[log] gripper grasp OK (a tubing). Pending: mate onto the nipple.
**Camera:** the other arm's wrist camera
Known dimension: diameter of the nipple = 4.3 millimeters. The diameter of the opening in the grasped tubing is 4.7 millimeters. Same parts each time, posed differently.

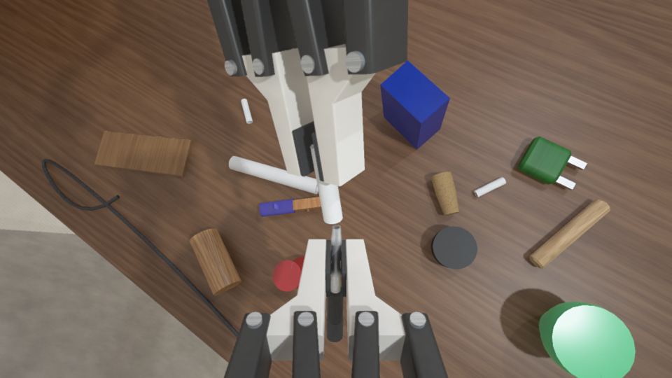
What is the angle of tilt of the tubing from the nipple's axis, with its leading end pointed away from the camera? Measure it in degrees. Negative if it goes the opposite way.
5
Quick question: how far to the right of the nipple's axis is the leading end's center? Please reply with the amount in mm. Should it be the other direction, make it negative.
-1.2
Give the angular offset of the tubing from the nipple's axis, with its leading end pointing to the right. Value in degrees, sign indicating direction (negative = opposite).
9
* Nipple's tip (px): (336, 227)
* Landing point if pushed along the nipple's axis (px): (333, 225)
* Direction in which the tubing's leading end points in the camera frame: [0.14, 0.88, 0.45]

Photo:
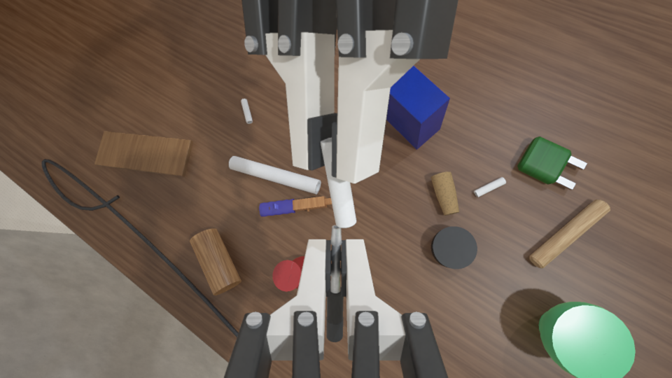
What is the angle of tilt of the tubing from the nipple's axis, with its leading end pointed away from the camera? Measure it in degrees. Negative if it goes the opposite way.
-2
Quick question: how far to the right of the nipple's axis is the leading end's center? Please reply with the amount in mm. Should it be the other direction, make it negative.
3.5
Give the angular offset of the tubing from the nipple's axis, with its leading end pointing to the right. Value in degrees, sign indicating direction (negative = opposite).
11
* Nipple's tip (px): (336, 227)
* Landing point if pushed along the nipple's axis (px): (345, 238)
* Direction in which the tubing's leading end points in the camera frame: [0.17, 0.92, 0.35]

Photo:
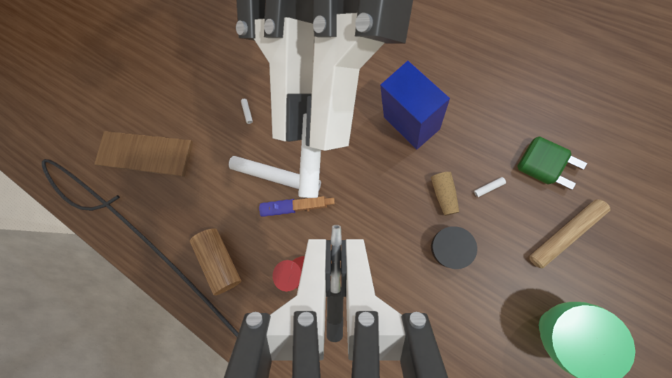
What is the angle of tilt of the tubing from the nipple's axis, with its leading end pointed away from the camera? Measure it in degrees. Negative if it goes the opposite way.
-20
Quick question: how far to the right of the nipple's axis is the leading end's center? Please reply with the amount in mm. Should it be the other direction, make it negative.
-10.5
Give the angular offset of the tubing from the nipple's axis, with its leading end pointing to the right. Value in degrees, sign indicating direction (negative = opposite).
-4
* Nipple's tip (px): (336, 227)
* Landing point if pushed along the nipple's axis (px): (308, 225)
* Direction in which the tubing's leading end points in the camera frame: [-0.07, 1.00, 0.05]

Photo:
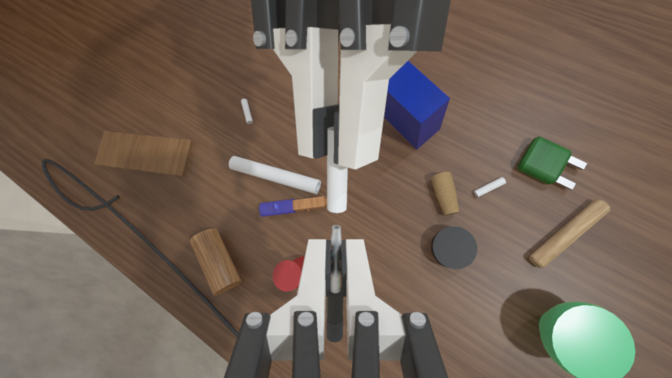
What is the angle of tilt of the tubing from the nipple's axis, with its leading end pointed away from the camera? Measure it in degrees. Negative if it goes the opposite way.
0
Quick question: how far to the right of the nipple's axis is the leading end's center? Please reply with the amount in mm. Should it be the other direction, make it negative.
0.0
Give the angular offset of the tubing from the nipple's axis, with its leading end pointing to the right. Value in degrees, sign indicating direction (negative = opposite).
0
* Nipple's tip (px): (336, 227)
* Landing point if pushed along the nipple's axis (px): (336, 227)
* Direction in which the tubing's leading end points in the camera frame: [-0.01, 0.92, 0.38]

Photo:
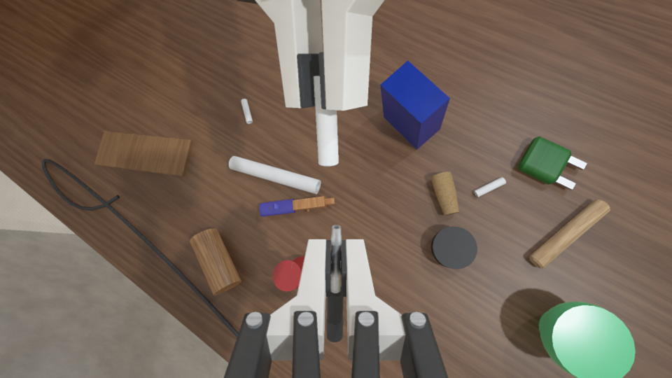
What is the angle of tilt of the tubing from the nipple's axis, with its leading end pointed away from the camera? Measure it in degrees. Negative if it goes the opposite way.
-2
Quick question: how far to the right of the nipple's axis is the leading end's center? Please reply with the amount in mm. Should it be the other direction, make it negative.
-3.2
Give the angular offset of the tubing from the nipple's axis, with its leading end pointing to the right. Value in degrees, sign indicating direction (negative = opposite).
3
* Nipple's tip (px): (336, 227)
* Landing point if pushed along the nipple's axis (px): (328, 223)
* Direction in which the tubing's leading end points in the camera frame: [0.04, 0.94, 0.35]

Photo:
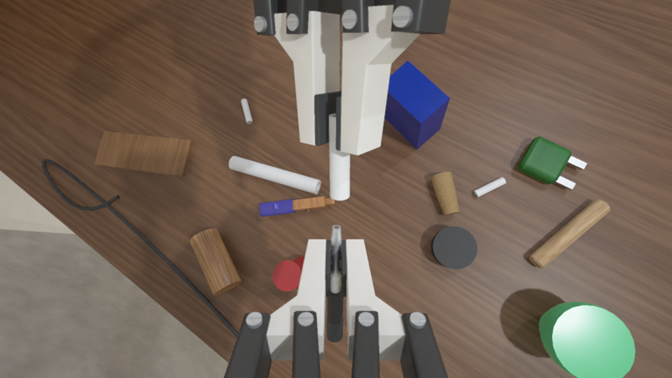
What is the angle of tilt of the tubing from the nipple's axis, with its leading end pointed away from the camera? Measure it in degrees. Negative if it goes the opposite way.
2
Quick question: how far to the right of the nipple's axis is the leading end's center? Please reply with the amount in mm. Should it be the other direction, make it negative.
1.0
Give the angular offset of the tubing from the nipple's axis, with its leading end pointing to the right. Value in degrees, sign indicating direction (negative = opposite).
1
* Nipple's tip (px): (336, 227)
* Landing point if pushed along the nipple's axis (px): (339, 225)
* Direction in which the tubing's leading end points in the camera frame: [0.01, 0.91, 0.41]

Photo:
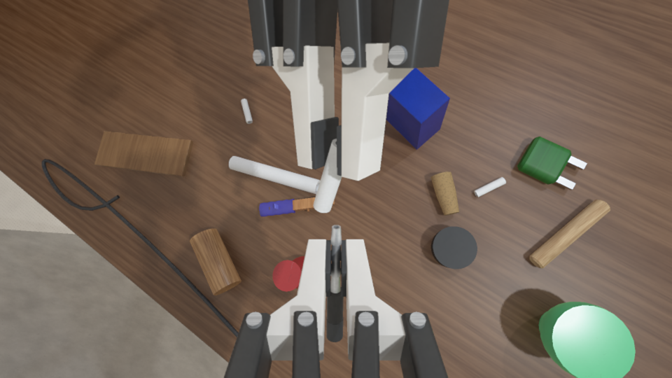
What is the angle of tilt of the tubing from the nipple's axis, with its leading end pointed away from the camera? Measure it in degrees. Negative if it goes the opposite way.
16
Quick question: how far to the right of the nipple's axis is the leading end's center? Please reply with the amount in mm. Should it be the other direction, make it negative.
-5.7
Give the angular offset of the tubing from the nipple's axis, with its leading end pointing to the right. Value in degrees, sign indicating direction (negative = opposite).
-14
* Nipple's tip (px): (336, 227)
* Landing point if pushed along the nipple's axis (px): (322, 216)
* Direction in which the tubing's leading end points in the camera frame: [-0.26, 0.76, 0.60]

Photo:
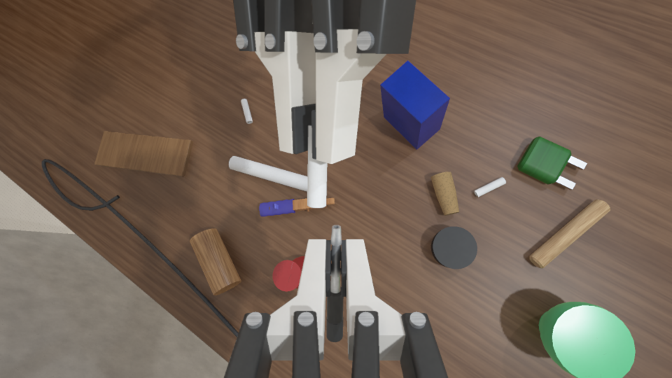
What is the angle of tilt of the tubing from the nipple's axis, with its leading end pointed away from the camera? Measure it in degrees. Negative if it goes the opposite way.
-11
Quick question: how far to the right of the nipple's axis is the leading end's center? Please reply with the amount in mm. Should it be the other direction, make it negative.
-7.5
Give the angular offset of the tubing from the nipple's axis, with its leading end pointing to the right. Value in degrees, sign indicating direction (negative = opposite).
-1
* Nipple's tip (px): (336, 227)
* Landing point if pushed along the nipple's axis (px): (316, 222)
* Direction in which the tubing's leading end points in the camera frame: [-0.03, 0.98, 0.20]
